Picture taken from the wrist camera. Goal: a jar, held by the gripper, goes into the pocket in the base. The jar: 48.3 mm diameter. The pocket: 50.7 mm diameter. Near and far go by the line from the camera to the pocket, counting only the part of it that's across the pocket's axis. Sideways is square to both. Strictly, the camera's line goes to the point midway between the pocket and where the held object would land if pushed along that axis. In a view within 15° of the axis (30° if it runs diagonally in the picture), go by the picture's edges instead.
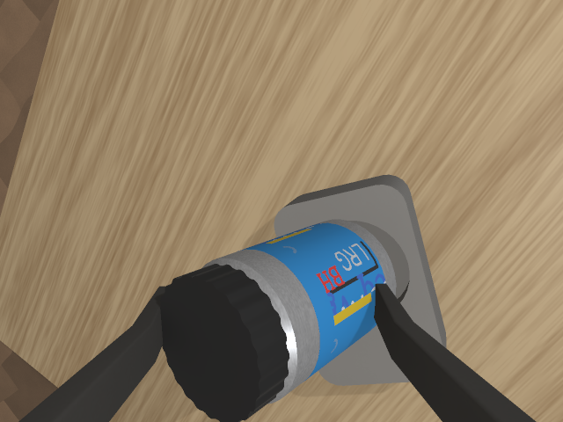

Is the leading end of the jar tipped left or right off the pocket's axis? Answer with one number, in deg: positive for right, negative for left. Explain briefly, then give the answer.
Leading end at (345, 273)
50 mm back along its center line: (266, 316)
If it were straight, that would be at (314, 333)
The difference has a component of 51.3 px left
At about 3.03 px/mm, that's 51.3 / 3.03 = 16.9 mm
Its back end leans asin(16.9 / 50) = 20° that way, so its leading end points right
Final answer: 20

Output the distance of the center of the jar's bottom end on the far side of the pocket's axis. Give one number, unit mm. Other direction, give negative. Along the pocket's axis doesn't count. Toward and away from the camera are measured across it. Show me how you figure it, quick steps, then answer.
Leading end at (345, 273), pocket at (353, 272)
Gap along the axis ≈ 20.9 mm
Pushed straight in, it lands at (354, 256)
Its miss has a component of 13.9 px towards the camera
Scale that way ≈ 1.94 px/mm
Offset = 13.9 / 1.94 = 7.2 mm
Final answer: -7.2
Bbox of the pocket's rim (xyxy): [302, 220, 409, 320]
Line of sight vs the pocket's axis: 25°
